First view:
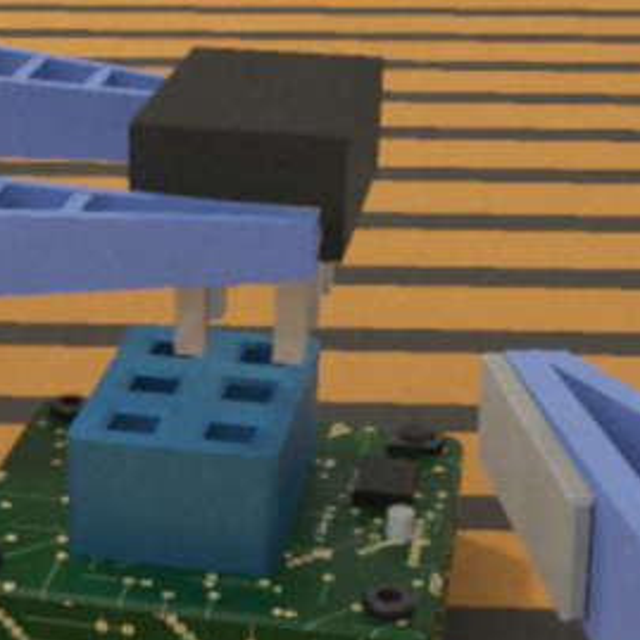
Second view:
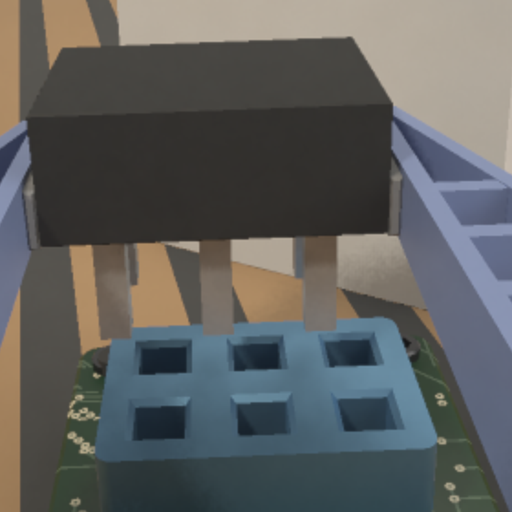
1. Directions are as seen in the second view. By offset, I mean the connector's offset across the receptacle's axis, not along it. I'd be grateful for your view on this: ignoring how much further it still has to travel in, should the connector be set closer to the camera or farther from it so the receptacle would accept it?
closer
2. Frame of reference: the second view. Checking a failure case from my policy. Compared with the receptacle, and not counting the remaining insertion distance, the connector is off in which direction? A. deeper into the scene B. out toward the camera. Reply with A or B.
A
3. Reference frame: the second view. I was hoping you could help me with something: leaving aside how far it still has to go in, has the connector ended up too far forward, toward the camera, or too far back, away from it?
back
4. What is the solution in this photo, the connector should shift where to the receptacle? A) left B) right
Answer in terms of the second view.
B
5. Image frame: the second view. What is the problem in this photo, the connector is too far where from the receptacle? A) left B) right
A
